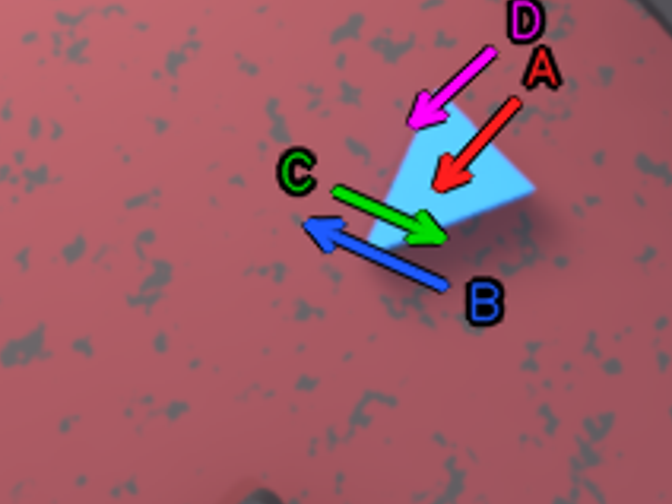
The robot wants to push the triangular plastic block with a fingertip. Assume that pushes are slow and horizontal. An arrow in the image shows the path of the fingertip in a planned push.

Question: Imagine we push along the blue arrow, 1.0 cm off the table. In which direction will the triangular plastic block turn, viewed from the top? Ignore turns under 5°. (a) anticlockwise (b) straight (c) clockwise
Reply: c

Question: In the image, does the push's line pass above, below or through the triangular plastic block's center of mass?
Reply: Below it

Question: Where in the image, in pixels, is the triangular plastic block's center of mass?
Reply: (444, 180)

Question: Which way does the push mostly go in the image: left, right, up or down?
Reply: left
